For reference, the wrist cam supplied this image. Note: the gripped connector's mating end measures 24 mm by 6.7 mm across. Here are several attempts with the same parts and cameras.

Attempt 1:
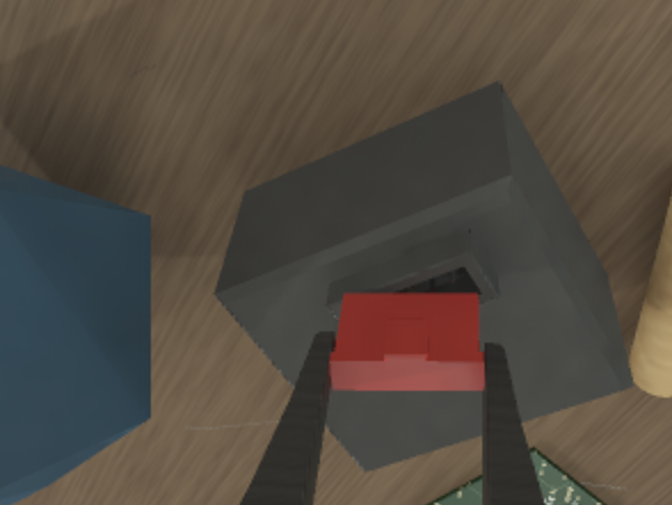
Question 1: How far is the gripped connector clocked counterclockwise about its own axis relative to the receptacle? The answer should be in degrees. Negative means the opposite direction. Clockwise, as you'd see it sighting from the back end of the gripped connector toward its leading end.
-24
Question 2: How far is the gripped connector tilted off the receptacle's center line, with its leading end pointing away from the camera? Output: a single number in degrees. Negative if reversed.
-2
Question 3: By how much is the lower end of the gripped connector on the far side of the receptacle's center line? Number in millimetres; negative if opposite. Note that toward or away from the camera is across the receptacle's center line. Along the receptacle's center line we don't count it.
0
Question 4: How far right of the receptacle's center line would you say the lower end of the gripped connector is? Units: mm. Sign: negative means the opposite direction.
0
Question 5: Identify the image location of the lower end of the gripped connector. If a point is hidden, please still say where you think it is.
(411, 305)
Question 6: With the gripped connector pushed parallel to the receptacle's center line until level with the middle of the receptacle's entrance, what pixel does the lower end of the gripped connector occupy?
(411, 302)
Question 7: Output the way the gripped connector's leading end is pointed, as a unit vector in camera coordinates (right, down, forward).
[0.07, -0.54, 0.84]

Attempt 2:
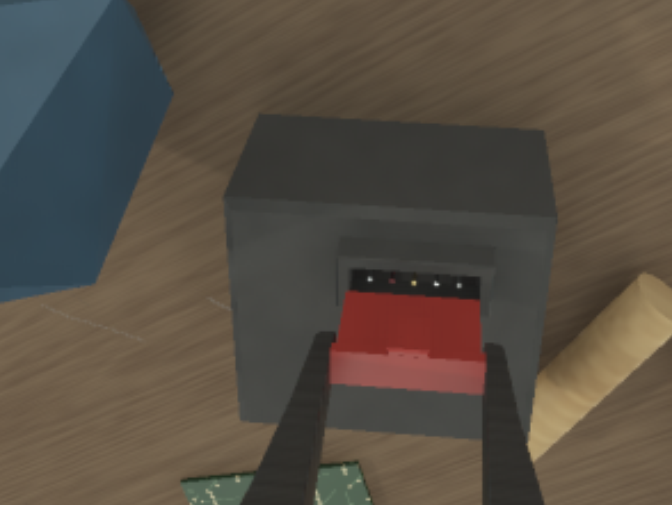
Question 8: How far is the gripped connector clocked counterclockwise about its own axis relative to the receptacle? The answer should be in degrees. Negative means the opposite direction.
0
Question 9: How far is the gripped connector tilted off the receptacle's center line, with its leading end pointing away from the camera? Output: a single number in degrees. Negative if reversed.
0
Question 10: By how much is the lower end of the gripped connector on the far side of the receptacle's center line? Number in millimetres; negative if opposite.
0
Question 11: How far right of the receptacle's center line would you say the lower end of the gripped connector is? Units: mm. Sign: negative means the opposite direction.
0
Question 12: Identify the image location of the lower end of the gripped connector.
(412, 309)
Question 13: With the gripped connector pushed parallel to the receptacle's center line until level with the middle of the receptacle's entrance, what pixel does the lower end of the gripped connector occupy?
(413, 287)
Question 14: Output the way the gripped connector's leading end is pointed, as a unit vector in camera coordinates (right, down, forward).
[0.08, -0.45, 0.89]

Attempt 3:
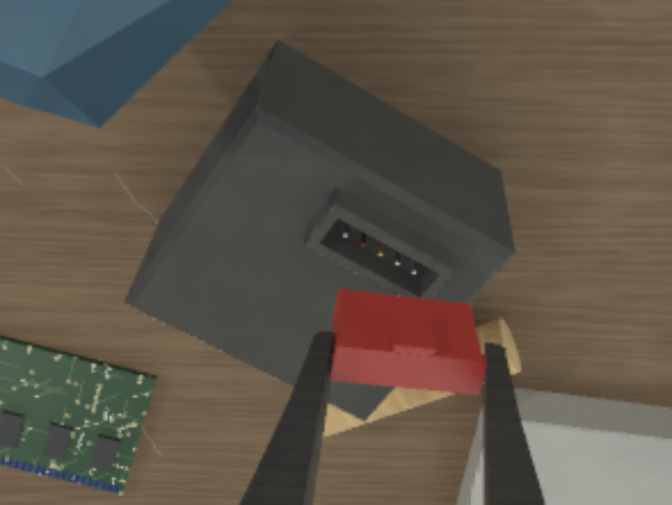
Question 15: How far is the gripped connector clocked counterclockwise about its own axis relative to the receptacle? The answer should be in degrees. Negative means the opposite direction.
22
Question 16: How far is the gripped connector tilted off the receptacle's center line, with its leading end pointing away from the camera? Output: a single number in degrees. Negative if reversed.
2
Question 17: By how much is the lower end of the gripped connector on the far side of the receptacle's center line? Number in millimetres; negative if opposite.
-4
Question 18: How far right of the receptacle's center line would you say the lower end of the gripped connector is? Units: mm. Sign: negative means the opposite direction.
4
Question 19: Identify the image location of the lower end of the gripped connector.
(401, 310)
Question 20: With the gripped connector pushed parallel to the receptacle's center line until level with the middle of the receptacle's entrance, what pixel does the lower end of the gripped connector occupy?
(401, 244)
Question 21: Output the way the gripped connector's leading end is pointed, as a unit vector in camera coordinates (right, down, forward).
[-0.08, -0.42, 0.91]

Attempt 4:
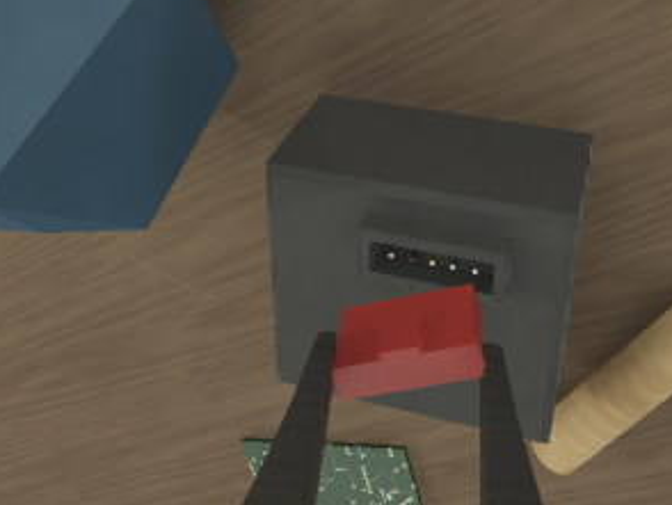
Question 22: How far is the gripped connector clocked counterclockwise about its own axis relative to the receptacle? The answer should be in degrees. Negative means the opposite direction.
18
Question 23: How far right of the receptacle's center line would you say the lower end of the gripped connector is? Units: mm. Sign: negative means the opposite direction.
0
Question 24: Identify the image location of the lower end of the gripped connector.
(412, 309)
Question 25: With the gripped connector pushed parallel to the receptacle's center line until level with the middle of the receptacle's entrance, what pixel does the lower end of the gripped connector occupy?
(429, 267)
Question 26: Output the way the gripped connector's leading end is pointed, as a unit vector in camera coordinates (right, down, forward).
[0.08, -0.45, 0.89]

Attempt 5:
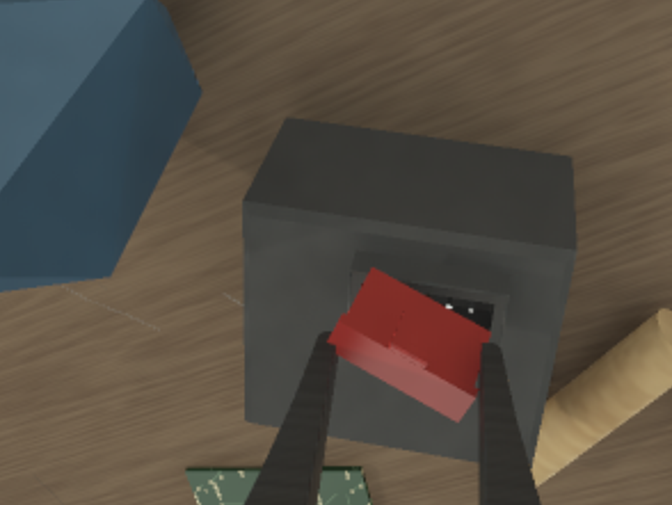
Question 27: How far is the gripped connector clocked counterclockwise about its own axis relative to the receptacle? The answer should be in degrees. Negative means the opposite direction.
-18
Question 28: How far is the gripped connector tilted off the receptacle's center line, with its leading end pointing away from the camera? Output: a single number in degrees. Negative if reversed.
-2
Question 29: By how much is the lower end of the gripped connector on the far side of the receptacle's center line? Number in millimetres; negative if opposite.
-3
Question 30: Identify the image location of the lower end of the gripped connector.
(424, 310)
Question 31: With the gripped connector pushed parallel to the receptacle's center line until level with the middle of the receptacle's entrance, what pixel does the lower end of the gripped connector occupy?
(426, 297)
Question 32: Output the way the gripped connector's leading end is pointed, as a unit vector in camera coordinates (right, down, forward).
[0.31, -0.44, 0.84]

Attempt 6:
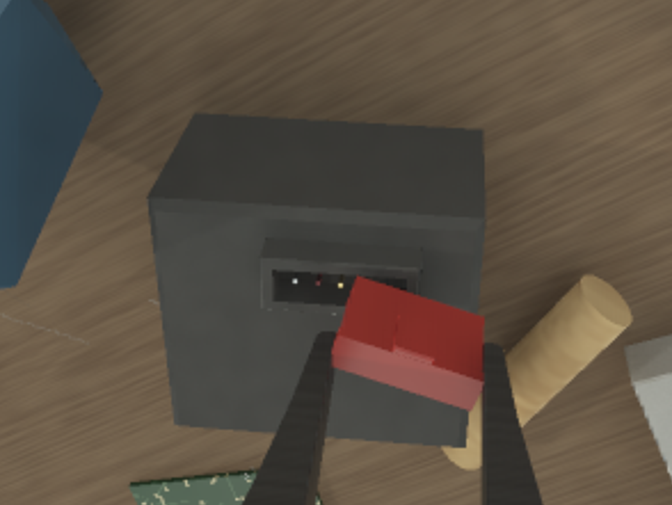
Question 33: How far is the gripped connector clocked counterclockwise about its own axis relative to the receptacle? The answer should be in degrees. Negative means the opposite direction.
-16
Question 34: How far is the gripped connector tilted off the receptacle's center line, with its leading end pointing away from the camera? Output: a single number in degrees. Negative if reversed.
-2
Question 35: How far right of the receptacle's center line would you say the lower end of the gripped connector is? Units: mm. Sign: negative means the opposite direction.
14
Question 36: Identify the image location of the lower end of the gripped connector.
(415, 308)
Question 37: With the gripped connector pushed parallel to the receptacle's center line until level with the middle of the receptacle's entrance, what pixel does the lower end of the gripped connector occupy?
(415, 299)
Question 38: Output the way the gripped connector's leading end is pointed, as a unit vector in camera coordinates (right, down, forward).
[0.13, -0.47, 0.87]

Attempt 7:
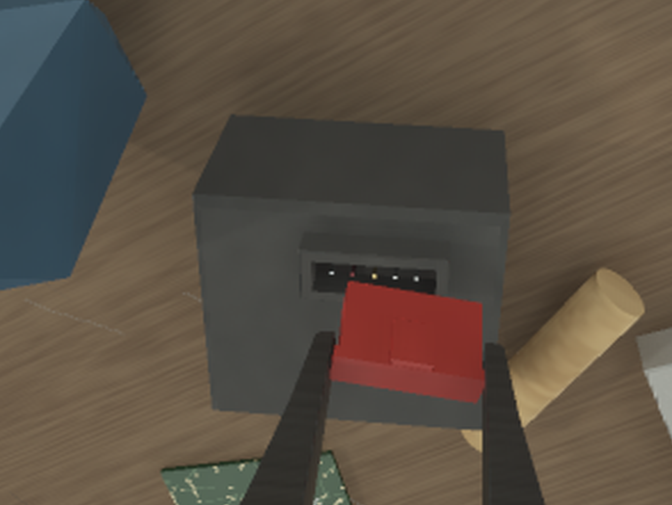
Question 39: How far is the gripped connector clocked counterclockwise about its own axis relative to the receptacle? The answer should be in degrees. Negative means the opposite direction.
-10
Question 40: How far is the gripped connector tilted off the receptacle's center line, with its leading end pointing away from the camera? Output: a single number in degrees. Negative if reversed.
-13
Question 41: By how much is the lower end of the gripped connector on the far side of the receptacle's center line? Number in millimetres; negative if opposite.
-7
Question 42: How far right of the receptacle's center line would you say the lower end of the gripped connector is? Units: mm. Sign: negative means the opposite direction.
8
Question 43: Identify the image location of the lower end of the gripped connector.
(411, 302)
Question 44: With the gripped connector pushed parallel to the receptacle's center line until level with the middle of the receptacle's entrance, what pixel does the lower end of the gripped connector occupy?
(415, 257)
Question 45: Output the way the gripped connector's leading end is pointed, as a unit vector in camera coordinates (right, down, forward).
[0.07, -0.64, 0.76]

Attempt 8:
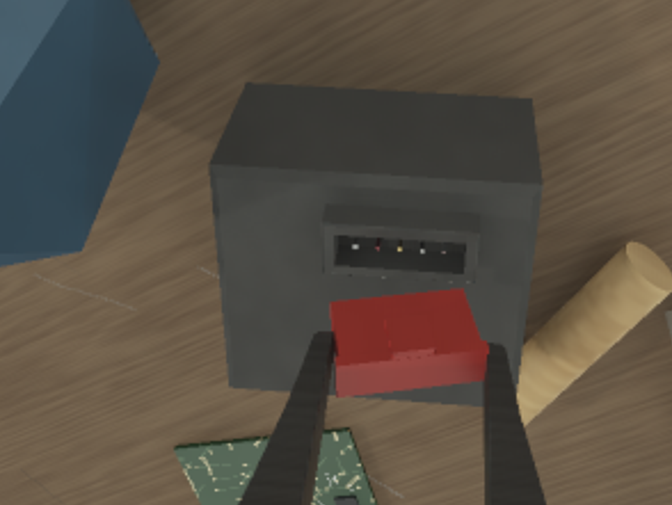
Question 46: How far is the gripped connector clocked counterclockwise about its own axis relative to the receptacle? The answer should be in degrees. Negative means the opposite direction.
0
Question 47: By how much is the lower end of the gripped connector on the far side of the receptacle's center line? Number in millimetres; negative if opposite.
5
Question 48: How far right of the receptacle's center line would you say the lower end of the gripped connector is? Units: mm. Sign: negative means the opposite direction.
1
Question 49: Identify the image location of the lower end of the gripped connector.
(396, 307)
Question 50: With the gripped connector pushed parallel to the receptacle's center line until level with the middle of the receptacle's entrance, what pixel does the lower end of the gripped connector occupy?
(400, 274)
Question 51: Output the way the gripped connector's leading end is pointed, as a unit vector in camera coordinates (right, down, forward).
[-0.17, -0.48, 0.86]
